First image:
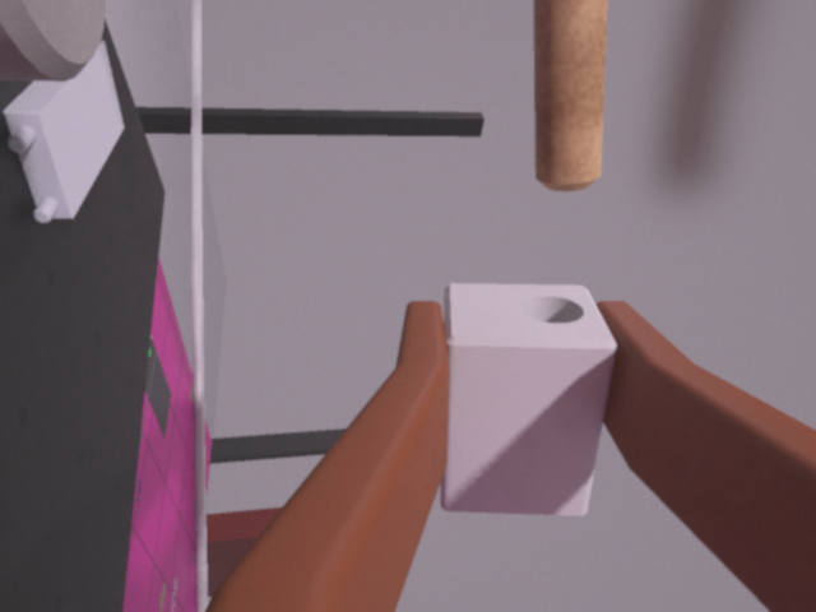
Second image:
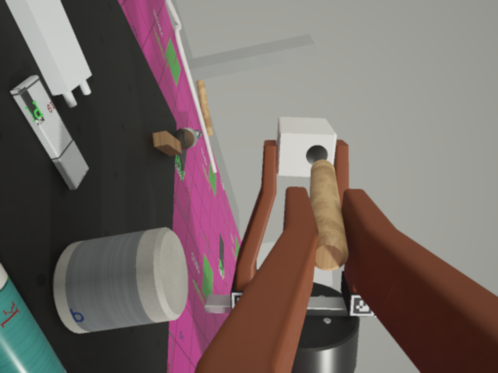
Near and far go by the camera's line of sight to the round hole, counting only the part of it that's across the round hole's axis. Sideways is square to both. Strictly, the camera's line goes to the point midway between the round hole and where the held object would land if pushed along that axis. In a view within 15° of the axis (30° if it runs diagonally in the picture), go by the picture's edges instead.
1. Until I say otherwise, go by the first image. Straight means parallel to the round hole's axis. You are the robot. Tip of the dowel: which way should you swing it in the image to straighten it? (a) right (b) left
b
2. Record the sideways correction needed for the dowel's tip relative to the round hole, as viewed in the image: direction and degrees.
Left, 5.7°
